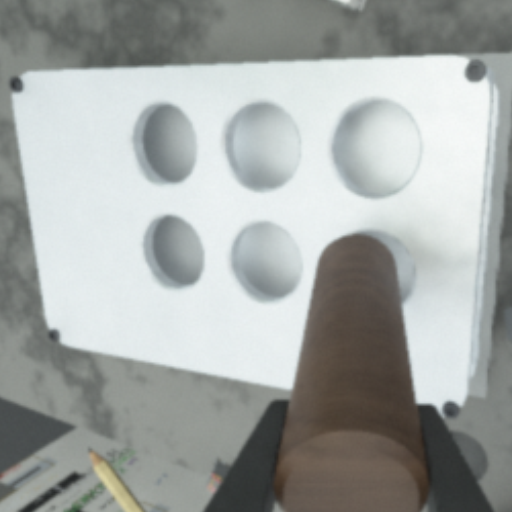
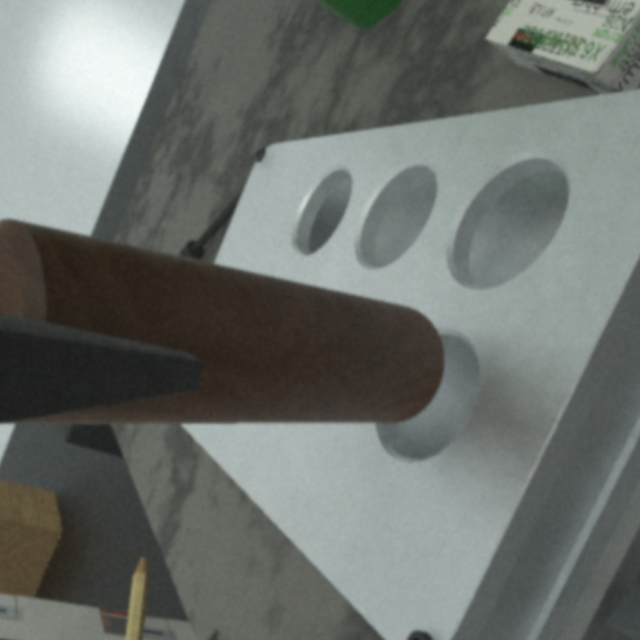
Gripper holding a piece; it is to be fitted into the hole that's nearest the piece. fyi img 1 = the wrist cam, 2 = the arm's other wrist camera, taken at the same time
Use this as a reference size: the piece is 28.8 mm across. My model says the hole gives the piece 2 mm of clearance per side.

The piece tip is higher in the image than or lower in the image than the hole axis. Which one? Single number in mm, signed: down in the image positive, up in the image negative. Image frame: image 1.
-4.1
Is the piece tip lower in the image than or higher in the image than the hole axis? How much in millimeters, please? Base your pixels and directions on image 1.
higher, 4.1 mm
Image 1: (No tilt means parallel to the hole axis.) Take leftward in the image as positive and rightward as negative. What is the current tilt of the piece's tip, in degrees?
19°
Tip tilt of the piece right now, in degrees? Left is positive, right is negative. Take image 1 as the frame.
+19°
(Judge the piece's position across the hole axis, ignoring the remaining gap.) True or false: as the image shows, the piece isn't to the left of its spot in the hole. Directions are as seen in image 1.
False
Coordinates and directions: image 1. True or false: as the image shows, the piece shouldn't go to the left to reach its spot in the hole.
True
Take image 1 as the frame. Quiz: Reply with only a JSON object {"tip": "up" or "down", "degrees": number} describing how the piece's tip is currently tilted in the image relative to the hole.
{"tip": "up", "degrees": 10}
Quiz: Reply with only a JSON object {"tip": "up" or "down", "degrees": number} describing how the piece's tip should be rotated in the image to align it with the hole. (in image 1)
{"tip": "down", "degrees": 10}
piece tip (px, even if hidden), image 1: (356,269)
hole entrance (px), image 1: (370,274)
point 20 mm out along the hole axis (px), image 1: (352,288)
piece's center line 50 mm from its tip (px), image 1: (354,345)
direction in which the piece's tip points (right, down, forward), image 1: [0.02, -0.43, 0.90]
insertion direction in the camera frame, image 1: [0.35, -0.25, 0.90]
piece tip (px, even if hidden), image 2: (395,364)
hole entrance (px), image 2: (423,394)
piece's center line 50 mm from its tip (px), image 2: (249,348)
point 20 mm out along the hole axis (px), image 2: (362,369)
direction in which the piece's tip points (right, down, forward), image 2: [0.72, 0.02, 0.70]
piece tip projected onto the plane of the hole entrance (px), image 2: (424,377)
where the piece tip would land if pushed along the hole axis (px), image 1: (365,263)
